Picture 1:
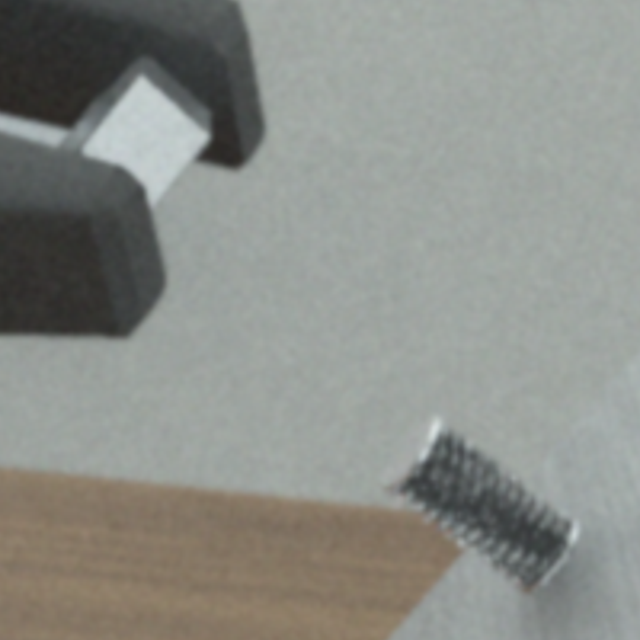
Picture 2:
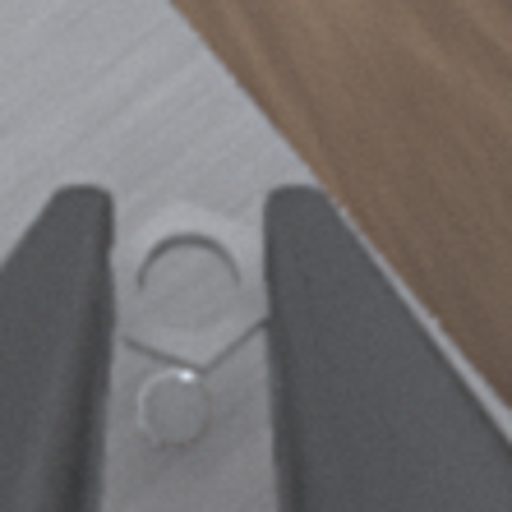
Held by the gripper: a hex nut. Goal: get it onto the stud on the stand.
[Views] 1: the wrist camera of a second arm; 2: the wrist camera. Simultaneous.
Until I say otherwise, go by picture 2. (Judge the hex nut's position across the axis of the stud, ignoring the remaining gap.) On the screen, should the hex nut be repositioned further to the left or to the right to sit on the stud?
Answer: It should be repositioned further to the left.
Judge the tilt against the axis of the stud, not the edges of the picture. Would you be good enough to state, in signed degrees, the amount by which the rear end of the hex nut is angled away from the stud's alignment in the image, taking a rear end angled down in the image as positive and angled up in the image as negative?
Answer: -5°
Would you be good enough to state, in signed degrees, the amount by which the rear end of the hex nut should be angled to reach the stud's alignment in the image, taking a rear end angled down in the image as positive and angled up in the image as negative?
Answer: +5°
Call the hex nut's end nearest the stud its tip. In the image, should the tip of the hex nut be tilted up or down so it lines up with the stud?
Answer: up
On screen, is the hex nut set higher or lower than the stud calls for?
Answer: higher
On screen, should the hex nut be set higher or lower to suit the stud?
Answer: lower
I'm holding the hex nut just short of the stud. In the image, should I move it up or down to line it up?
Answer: down
